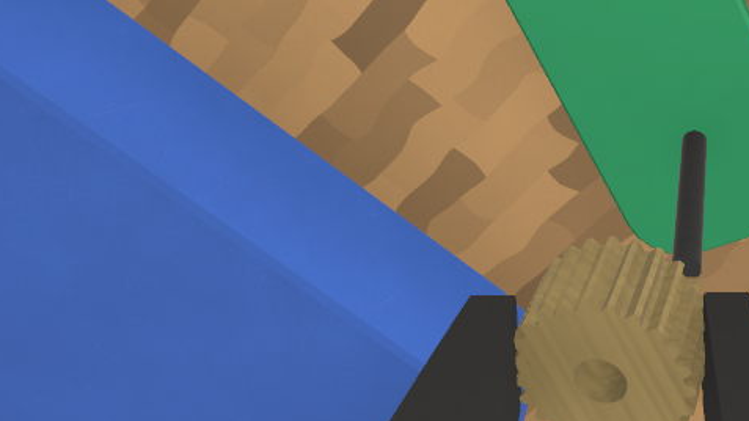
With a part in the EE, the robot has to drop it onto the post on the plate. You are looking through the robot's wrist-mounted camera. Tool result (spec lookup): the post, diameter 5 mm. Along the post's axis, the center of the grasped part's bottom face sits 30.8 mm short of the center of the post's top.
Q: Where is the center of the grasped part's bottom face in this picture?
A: (626, 311)
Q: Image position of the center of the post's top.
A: (686, 268)
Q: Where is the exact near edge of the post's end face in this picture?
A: (687, 256)
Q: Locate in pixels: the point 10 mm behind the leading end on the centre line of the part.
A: (607, 362)
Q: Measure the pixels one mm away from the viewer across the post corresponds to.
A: 4.8
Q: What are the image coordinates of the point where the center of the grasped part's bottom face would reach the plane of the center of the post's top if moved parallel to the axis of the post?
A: (643, 183)
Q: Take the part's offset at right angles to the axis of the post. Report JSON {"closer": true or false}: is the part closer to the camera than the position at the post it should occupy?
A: {"closer": true}
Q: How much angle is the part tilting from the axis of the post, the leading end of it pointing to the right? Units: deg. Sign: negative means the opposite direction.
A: 9
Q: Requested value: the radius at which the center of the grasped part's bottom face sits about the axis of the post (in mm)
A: 18
